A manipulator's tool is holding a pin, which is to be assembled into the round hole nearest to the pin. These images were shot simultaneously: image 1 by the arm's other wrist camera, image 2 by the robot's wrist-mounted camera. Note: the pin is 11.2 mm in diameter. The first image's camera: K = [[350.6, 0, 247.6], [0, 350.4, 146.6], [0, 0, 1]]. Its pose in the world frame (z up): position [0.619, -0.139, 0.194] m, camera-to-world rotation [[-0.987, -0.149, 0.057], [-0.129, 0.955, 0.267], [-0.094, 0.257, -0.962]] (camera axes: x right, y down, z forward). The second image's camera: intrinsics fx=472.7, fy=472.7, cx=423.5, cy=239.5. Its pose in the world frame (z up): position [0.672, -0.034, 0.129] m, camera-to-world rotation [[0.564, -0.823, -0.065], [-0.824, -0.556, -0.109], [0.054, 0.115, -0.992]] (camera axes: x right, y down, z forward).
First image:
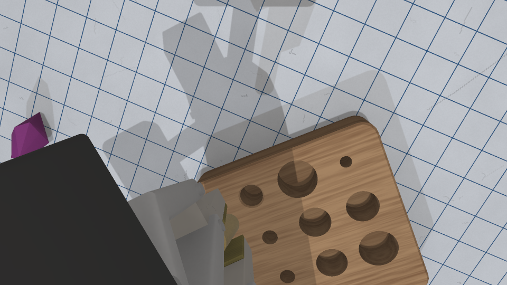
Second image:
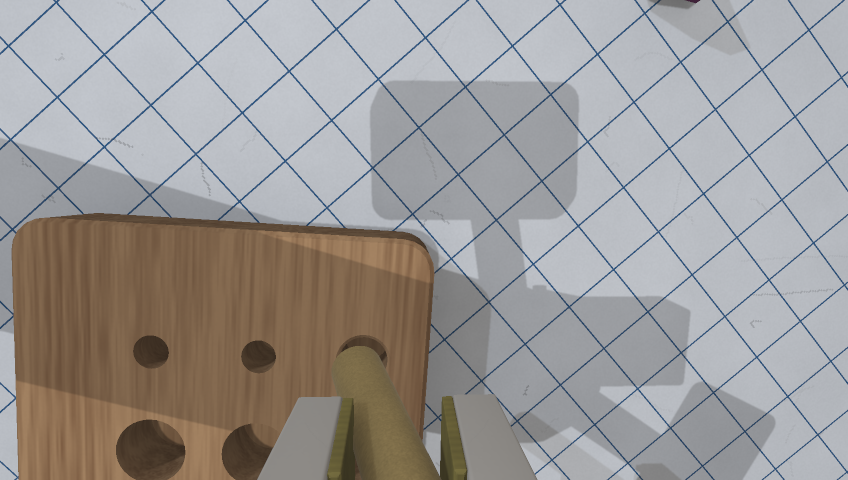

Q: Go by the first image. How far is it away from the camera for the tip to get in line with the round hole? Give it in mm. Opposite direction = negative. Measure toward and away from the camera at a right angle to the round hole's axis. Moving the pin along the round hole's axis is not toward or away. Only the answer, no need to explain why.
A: -6.2
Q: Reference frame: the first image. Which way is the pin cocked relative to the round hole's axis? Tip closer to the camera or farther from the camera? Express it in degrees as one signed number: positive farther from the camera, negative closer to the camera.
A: 18
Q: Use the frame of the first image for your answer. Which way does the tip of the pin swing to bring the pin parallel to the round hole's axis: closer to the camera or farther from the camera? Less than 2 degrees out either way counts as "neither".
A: closer
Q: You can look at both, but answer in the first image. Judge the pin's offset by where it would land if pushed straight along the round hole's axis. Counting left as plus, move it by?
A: -8.1 mm
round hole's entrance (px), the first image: (251, 196)
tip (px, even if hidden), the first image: (229, 224)
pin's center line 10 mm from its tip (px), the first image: (226, 227)
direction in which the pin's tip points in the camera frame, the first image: [0.09, 0.06, 0.99]
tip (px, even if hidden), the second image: (355, 366)
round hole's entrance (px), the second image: (363, 361)
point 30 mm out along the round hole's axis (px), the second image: (353, 410)
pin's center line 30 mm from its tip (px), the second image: (390, 455)
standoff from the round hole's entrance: 29.6 mm
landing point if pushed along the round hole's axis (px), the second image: (364, 327)
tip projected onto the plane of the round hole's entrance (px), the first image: (236, 201)
